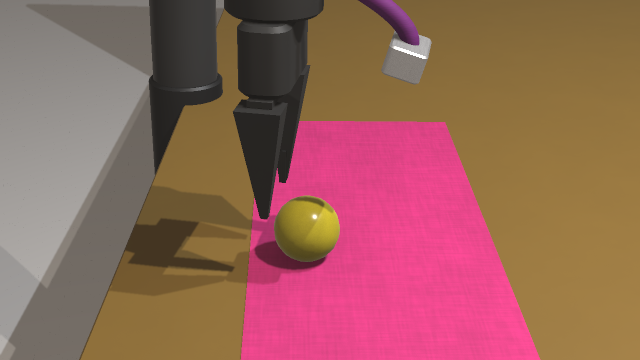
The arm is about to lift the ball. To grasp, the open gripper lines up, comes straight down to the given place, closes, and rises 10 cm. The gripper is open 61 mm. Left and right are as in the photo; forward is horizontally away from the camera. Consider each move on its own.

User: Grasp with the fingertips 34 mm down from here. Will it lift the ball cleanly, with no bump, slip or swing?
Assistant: No

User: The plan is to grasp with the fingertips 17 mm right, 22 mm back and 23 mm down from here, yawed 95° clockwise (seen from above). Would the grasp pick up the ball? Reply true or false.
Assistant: false

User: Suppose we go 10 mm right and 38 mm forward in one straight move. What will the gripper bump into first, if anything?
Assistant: Nothing

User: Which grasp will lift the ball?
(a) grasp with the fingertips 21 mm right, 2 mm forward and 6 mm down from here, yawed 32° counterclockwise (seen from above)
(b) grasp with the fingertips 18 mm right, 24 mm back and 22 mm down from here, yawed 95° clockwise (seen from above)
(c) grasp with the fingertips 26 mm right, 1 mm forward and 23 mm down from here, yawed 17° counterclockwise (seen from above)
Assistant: (c)

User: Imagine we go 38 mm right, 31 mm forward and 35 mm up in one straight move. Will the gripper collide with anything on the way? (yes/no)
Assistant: no

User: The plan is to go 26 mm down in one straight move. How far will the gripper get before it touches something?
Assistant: All the way
